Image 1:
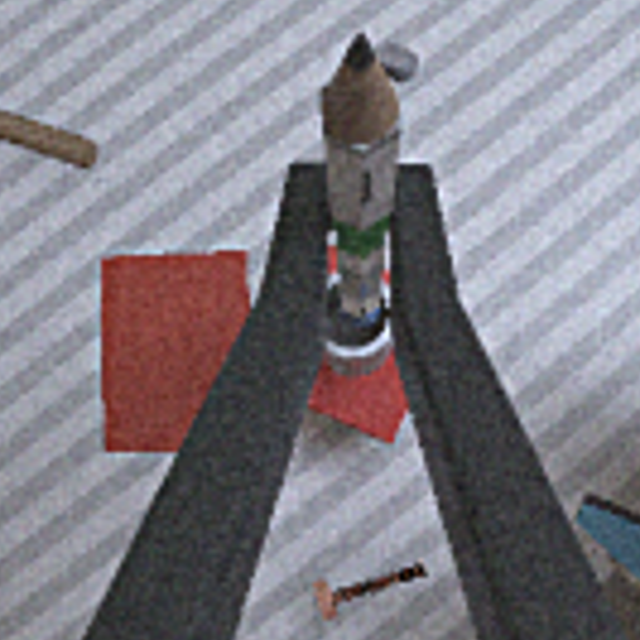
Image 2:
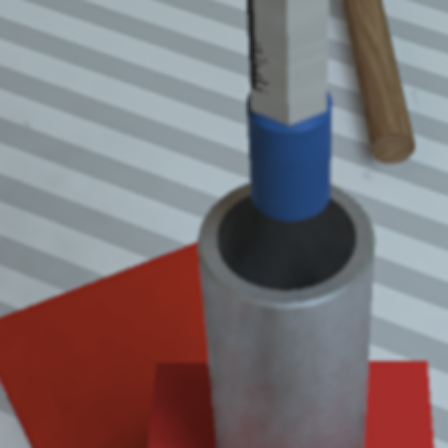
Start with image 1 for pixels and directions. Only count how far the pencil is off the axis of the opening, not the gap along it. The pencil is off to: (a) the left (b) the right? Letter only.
b
